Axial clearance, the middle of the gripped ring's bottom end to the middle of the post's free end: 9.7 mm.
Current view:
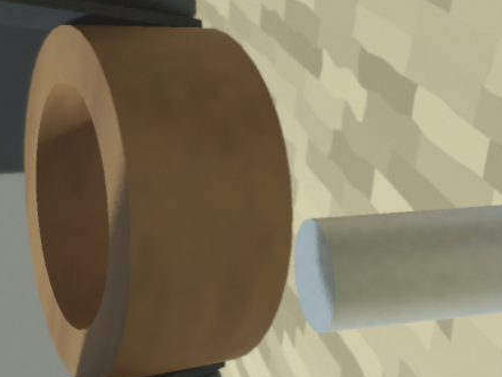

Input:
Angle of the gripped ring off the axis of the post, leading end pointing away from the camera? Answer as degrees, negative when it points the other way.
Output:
12.5
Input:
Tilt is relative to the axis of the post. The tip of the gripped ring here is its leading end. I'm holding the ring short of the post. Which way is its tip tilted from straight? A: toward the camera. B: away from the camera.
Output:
B
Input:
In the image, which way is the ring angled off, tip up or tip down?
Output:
Tip up
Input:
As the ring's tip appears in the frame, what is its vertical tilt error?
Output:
Tip tilted up
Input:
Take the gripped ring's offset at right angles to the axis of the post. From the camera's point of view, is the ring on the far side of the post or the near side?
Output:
The near side
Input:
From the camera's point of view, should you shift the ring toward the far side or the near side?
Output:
The far side
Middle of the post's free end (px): [313, 275]
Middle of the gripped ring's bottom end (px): [207, 193]
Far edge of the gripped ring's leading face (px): [148, 205]
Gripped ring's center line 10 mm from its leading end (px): [96, 202]
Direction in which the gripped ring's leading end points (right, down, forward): [0.89, -0.06, 0.45]
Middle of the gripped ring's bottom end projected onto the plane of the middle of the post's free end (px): [314, 186]
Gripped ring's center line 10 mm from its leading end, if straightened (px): [90, 200]
